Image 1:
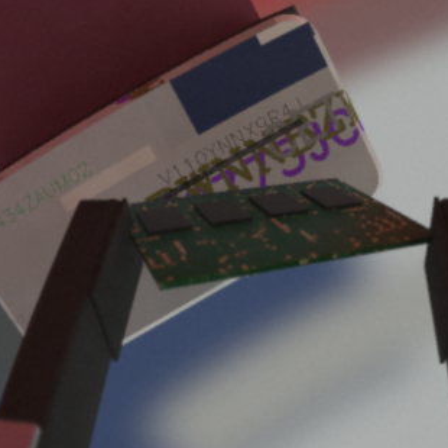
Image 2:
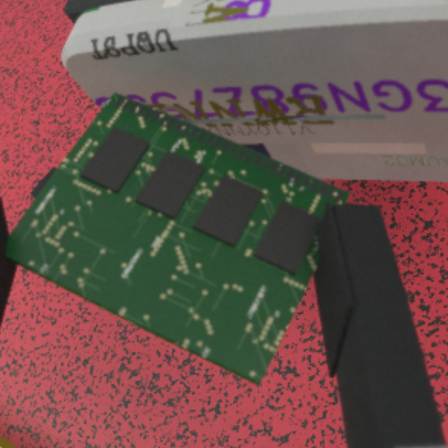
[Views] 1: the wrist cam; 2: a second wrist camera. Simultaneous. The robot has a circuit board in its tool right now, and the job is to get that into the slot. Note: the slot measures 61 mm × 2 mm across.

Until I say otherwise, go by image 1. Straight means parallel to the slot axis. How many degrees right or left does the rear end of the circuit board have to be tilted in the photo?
11.8° left.

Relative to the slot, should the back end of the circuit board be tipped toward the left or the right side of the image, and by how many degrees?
Toward the left side, 11.8 degrees

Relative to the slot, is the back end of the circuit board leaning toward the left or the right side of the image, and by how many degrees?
Toward the right side, 11.8 degrees

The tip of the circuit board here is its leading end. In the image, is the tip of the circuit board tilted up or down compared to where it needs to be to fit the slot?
up

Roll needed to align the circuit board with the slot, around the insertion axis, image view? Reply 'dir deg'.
ccw 25.7

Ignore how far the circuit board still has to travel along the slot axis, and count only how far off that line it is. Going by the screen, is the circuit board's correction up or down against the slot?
The correction is up on the screen.

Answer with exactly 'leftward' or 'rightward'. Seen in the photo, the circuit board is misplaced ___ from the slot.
rightward
